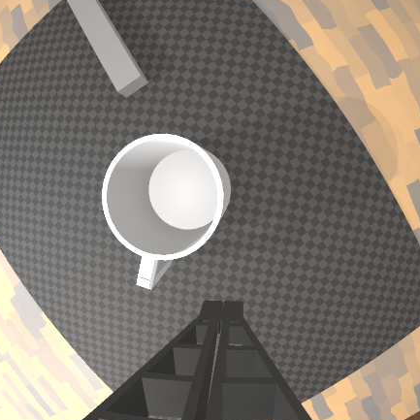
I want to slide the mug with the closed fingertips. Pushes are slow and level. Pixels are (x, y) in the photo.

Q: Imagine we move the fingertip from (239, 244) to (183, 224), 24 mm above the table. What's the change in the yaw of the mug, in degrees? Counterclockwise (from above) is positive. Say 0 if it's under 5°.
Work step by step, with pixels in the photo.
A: In the photo, it goes mostly left.
The center of mass is at (176, 199). Projected to the push's height, it's at (180, 198).
The push's line passes below the center of mass.
Pushing left, below the center of mass, turns it clockwise.
Answer: -35
